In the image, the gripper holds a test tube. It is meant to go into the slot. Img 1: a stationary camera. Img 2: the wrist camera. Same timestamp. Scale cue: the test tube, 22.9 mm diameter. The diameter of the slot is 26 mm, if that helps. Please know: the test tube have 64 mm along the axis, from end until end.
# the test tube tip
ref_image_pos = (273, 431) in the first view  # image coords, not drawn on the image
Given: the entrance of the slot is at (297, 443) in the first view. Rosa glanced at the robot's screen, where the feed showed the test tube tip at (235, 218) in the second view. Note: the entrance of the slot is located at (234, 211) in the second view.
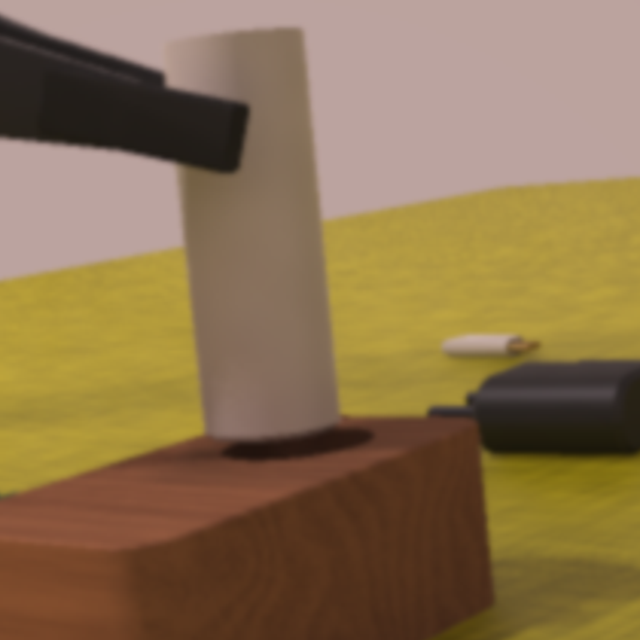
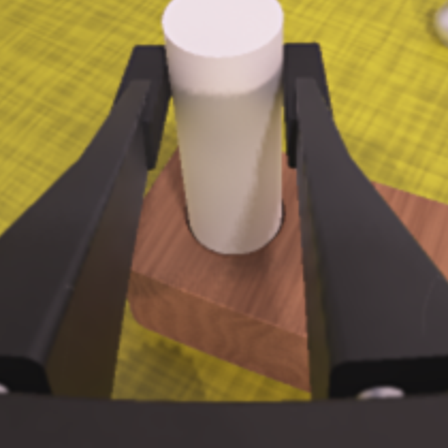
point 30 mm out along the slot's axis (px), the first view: (276, 264)
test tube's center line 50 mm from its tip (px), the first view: (242, 127)
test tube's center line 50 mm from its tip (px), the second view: (225, 72)
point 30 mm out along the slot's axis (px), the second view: (234, 133)
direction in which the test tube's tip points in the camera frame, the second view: [0.01, 0.74, 0.67]
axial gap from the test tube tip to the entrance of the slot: 2 mm
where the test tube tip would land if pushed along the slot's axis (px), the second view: (235, 224)
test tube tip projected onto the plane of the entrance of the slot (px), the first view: (274, 445)
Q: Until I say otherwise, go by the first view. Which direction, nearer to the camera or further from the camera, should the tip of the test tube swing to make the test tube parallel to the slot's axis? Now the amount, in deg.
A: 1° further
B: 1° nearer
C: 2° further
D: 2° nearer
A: C
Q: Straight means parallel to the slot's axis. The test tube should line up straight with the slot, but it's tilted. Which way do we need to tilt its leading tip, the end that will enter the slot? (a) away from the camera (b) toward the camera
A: a
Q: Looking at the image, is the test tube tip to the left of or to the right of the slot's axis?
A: left
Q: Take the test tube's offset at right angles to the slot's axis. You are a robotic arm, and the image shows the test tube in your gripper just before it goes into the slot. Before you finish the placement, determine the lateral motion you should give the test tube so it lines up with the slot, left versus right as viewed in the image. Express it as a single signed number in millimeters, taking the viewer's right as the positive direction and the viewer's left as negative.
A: +4 mm
